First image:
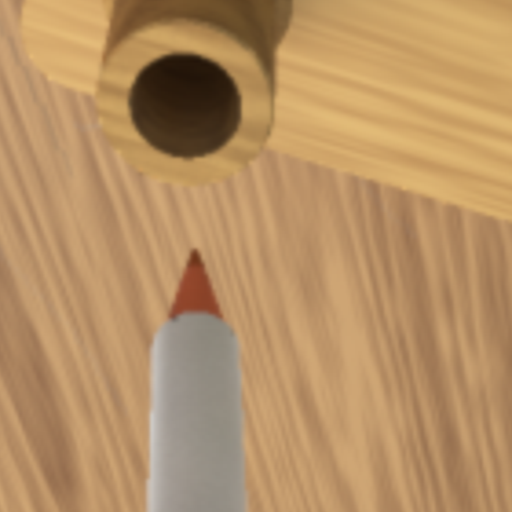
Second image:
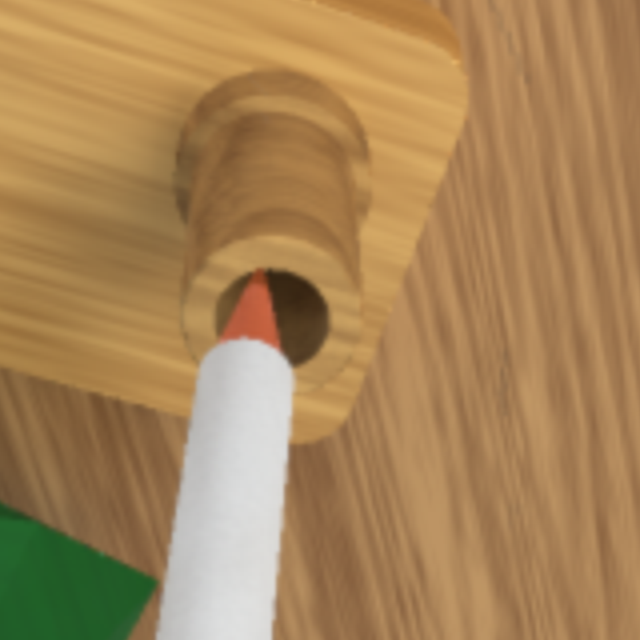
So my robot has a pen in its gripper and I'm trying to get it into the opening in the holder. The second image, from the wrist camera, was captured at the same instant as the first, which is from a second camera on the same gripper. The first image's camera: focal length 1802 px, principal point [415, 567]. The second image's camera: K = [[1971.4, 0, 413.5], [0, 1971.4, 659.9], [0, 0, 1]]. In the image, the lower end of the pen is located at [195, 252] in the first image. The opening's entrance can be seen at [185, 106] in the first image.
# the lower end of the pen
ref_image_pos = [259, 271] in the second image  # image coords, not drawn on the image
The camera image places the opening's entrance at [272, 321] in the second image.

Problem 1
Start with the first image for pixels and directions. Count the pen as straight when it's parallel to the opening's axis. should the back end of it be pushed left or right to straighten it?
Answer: left
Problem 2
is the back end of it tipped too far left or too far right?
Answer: right
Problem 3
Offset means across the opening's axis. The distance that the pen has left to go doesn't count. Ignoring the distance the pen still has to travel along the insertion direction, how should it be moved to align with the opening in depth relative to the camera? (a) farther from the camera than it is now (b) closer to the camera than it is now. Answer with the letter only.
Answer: b
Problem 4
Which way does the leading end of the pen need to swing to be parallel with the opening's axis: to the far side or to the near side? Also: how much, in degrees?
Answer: 1 degree to the near side
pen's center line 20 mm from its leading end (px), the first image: [196, 346]
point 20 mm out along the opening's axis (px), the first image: [176, 189]
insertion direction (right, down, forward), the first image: [-0.05, -0.63, 0.78]
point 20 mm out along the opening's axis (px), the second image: [270, 419]
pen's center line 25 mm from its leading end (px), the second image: [242, 405]
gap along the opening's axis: 11 mm
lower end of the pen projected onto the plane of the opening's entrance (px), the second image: [260, 219]
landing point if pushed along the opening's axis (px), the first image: [199, 204]
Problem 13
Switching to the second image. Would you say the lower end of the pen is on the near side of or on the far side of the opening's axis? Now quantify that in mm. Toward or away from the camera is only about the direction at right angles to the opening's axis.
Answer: 12 mm to the near side
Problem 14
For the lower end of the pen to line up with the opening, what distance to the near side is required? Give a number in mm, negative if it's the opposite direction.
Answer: -12
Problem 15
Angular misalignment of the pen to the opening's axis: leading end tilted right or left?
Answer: right
